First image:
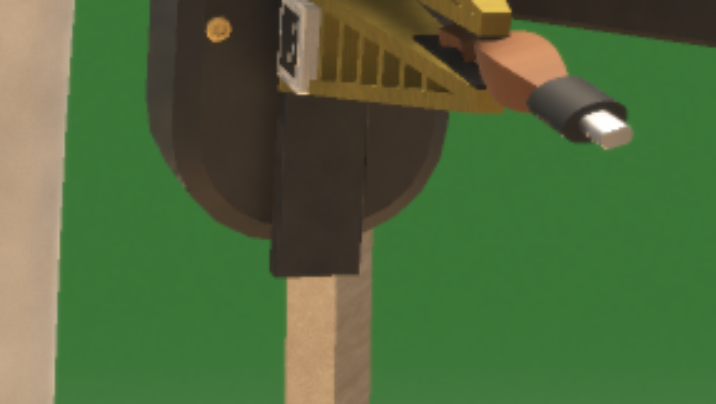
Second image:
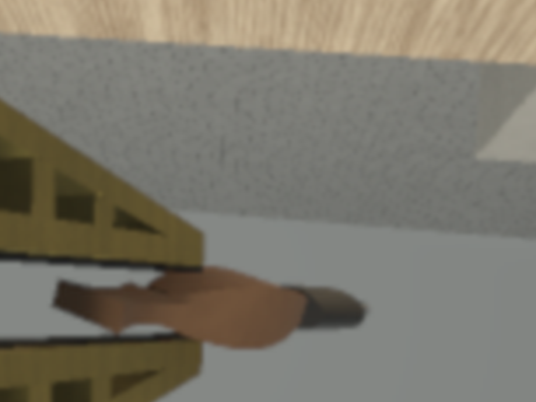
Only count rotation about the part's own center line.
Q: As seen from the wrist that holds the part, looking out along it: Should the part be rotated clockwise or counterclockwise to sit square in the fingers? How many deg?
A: 16.8° counterclockwise
